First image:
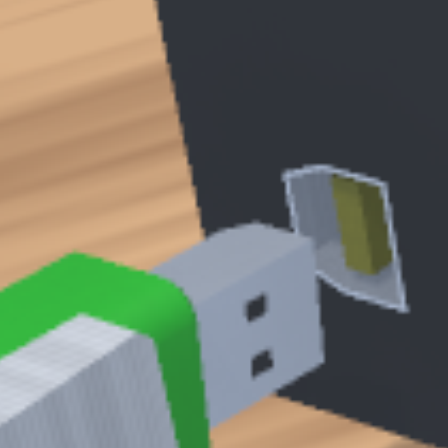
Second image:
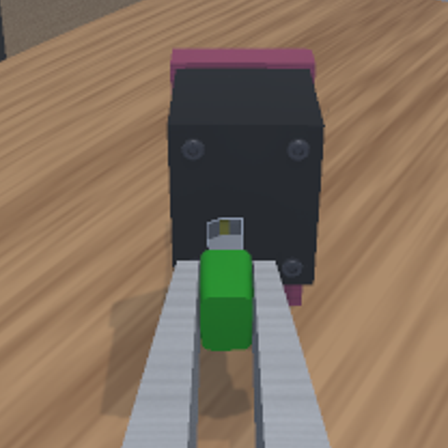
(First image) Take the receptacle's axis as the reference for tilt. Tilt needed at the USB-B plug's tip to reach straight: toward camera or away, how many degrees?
Toward, 5°
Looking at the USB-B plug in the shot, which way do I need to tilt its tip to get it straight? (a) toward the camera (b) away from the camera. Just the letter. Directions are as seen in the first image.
a
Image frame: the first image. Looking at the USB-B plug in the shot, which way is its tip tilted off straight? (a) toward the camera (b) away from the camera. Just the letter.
b
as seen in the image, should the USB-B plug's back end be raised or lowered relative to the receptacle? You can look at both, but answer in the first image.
it should be lowered.
